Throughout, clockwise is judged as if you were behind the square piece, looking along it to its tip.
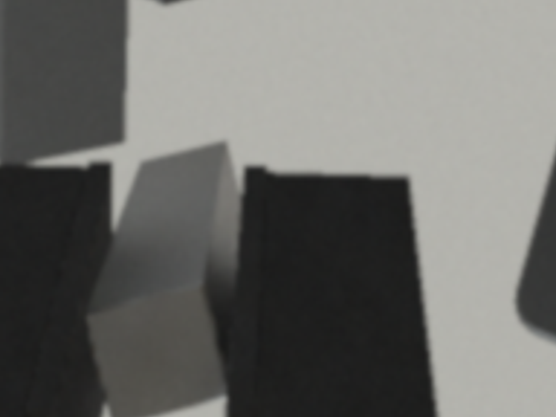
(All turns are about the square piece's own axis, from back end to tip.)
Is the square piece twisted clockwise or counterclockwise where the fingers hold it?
counterclockwise
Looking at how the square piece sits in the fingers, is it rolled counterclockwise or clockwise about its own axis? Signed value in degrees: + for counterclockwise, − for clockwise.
+16
